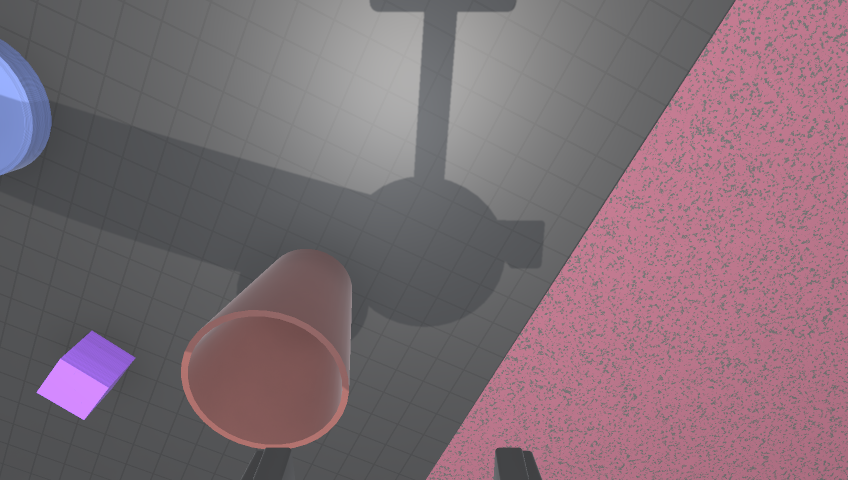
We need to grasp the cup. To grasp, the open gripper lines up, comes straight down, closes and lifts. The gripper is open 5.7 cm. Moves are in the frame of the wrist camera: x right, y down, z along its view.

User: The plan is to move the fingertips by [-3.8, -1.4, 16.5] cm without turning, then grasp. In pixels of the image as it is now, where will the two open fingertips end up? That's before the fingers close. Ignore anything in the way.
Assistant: [299, 331] and [394, 331]

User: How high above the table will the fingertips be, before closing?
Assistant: 6.4 cm

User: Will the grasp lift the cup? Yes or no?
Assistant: Yes
